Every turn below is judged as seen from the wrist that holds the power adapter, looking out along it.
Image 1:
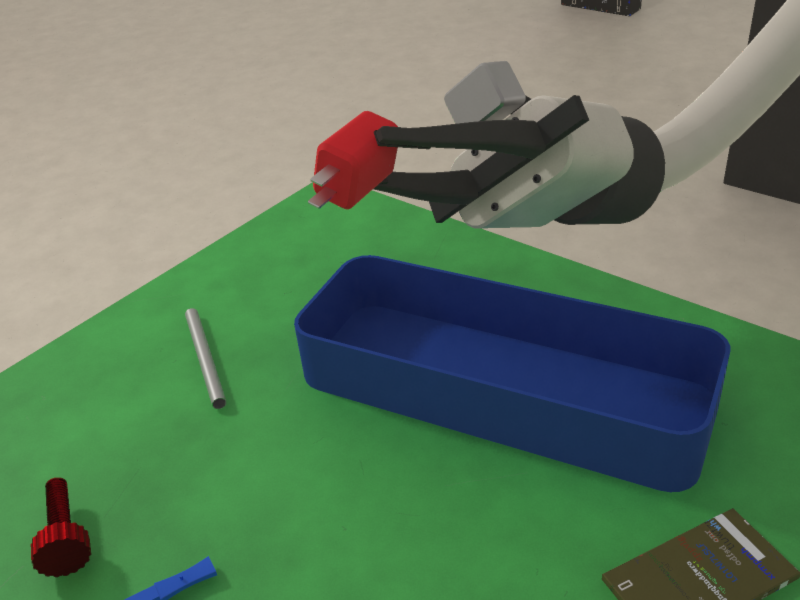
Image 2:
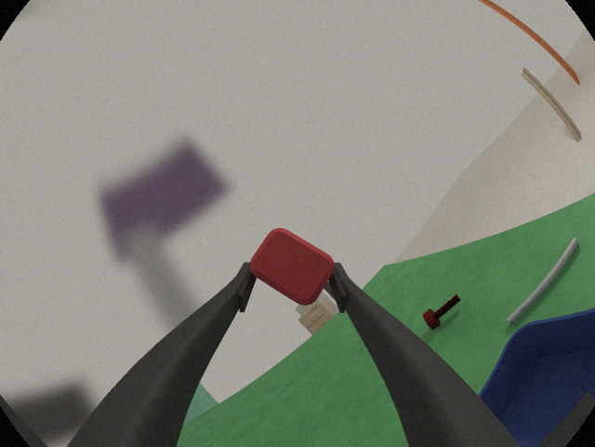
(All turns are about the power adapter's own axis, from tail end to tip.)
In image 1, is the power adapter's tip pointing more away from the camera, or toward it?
toward
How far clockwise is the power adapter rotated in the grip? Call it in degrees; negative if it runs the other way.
31.7
